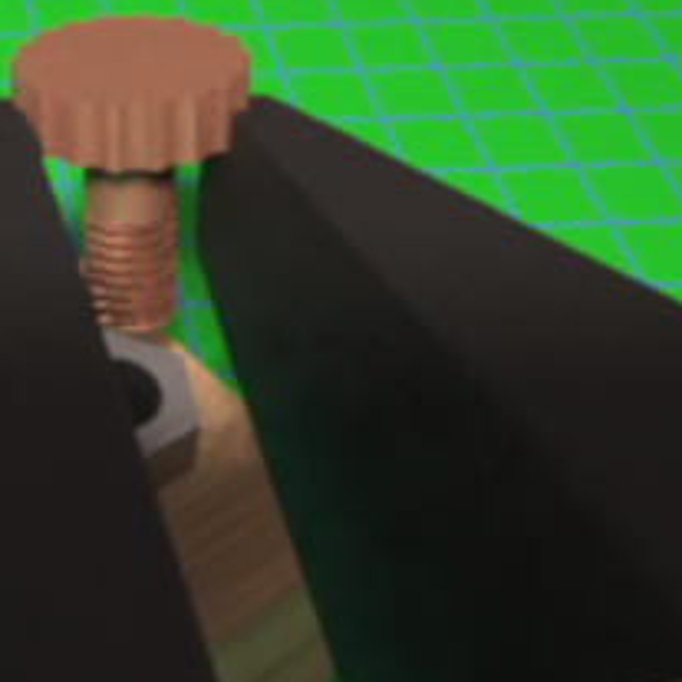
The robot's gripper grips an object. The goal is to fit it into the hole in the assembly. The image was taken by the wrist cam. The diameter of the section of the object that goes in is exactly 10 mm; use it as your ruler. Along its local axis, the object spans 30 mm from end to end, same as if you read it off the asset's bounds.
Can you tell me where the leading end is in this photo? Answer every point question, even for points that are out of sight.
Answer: (131, 310)
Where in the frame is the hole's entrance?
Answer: (112, 393)
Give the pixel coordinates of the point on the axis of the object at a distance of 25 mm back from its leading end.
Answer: (129, 100)
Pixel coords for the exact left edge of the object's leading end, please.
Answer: (87, 309)
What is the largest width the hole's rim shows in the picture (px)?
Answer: 100 px
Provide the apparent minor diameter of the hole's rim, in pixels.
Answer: 74 px
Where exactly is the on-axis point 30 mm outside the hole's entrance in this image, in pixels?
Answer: (136, 195)
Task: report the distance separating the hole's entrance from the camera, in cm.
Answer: 18.1 cm
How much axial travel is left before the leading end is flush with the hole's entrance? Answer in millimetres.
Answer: 13.3 mm
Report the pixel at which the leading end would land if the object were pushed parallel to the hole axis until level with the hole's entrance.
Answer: (120, 392)
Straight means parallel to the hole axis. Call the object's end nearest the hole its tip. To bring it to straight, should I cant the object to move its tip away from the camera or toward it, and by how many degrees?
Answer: Tip away from the camera, 13°
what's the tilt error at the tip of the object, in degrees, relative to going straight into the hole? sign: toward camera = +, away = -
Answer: +13°
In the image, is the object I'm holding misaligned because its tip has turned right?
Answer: Yes
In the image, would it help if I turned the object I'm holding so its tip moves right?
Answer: No
